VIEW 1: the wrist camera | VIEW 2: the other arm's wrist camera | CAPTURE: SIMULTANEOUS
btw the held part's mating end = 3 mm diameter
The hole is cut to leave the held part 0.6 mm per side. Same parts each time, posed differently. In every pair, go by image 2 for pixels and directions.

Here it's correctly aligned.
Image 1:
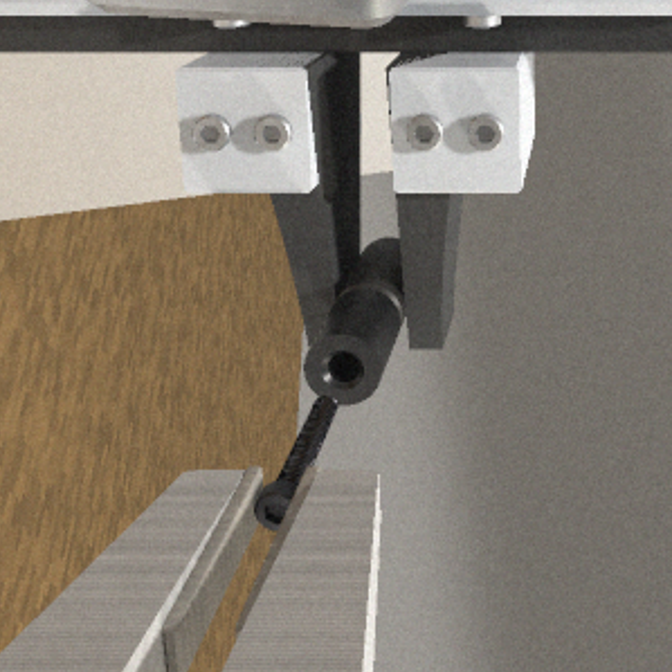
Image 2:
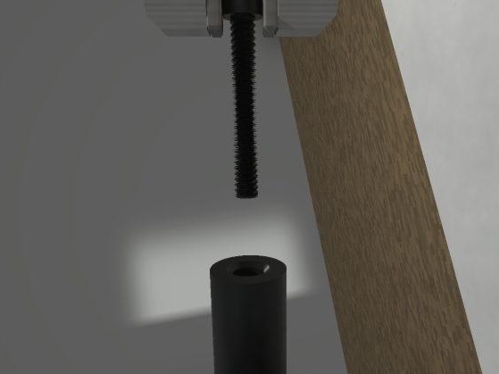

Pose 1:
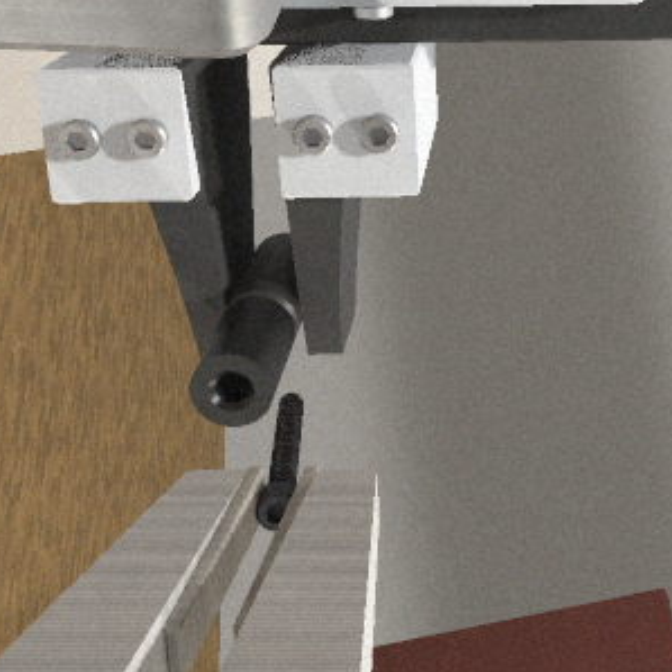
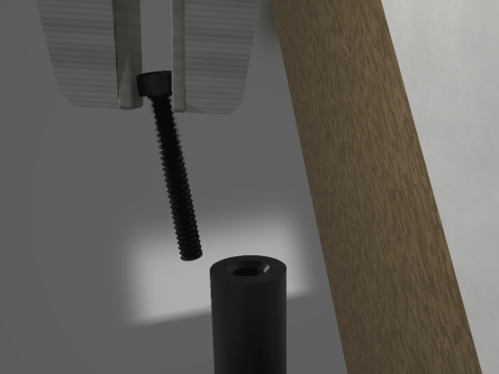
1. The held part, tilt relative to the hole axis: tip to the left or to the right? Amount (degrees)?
7 degrees right
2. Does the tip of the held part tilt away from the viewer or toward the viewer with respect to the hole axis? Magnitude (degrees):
2 degrees away
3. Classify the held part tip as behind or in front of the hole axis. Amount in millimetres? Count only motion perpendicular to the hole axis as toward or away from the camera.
1.6 mm behind
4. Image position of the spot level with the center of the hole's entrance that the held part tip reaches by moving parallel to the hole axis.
(192, 266)
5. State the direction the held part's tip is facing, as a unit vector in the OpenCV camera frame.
[0.13, 0.95, 0.27]

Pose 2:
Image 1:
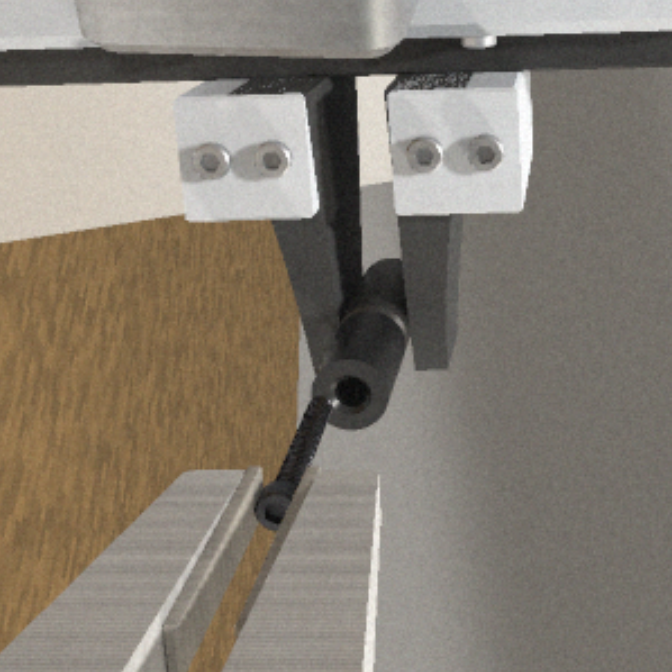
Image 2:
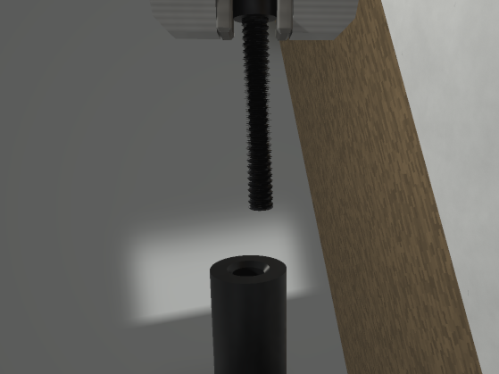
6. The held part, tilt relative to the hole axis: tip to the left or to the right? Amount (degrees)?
1 degree right
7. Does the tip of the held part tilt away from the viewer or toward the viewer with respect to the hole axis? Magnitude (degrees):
0 degrees
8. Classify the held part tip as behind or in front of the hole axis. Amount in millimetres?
3.0 mm in front
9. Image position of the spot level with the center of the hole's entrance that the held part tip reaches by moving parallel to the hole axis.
(261, 276)
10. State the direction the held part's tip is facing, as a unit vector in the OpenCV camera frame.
[0.03, 0.97, 0.23]
